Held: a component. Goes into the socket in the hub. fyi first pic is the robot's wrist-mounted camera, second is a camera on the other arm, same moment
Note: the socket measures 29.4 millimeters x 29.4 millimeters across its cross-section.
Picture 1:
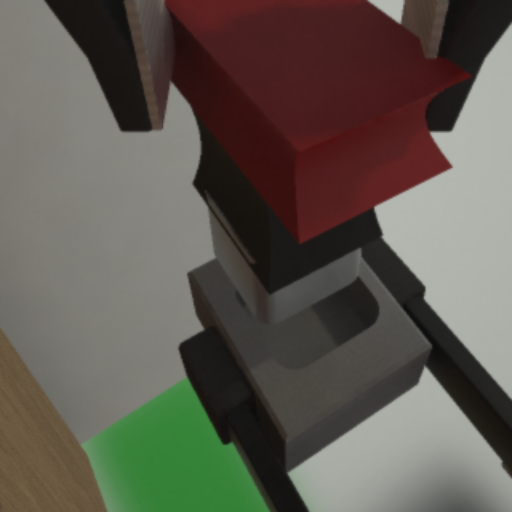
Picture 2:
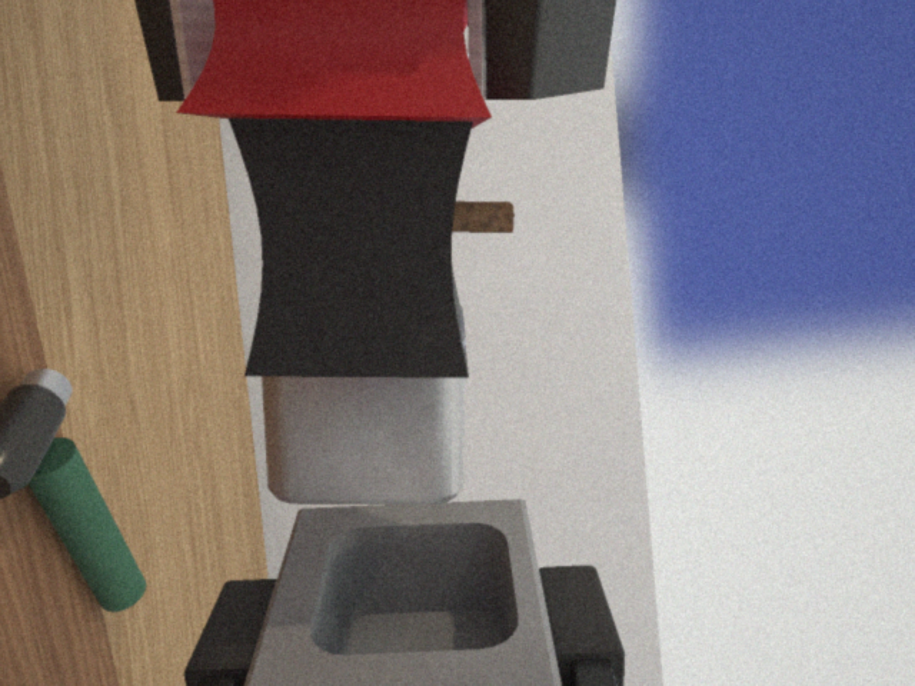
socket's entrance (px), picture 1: [305, 297]
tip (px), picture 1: [285, 263]
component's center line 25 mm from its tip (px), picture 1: [283, 186]
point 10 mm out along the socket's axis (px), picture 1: [306, 277]
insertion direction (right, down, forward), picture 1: [0.00, 0.68, 0.74]
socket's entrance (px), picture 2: [416, 580]
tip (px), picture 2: [372, 465]
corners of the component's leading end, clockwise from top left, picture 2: [302, 433], [456, 434], [458, 504], [267, 504]
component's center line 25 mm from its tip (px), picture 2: [369, 294]
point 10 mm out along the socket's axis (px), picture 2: [412, 525]
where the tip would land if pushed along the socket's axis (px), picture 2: [382, 577]
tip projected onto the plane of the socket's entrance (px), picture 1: [285, 304]

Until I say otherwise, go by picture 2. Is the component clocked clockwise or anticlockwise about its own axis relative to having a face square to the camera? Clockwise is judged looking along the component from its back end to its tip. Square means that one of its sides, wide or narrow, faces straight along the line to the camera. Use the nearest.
clockwise

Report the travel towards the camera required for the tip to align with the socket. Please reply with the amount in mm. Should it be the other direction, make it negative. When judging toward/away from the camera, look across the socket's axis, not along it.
1.6

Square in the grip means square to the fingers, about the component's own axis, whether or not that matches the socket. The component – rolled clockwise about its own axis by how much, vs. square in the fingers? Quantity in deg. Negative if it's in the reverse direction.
-31

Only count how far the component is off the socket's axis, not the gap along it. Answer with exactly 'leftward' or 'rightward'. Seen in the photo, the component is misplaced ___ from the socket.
leftward

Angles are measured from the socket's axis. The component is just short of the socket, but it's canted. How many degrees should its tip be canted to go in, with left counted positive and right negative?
-3°

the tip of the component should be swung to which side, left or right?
right

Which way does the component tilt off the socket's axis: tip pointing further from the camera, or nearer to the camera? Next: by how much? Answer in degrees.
6° nearer

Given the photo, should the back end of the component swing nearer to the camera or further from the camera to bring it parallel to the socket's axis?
nearer
